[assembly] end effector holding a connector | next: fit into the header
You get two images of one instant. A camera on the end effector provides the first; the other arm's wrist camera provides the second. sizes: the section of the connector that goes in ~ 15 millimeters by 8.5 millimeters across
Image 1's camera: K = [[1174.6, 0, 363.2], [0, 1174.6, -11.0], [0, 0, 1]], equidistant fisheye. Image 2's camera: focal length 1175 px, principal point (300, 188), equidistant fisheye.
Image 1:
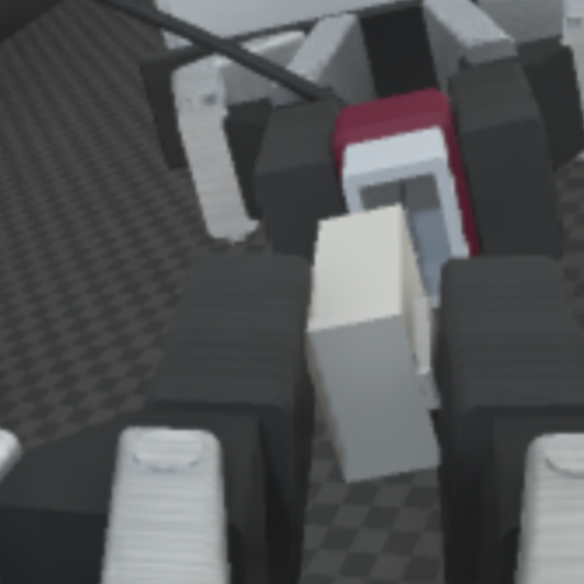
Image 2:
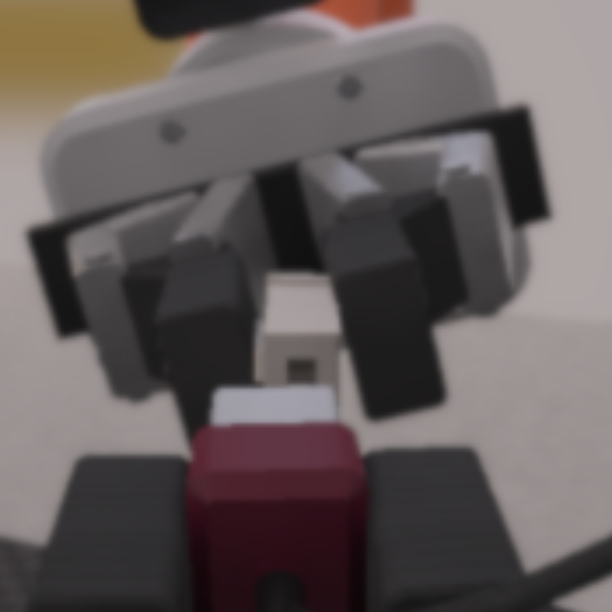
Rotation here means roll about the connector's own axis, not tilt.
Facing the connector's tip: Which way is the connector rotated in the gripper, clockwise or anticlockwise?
clockwise
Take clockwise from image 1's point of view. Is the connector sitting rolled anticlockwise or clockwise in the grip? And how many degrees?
14.4° anticlockwise
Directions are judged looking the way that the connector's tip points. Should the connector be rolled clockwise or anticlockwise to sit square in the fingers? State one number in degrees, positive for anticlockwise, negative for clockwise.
-14.4
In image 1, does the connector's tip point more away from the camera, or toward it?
away
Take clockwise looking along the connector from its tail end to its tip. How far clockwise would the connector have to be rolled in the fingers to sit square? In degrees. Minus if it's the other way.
14.4
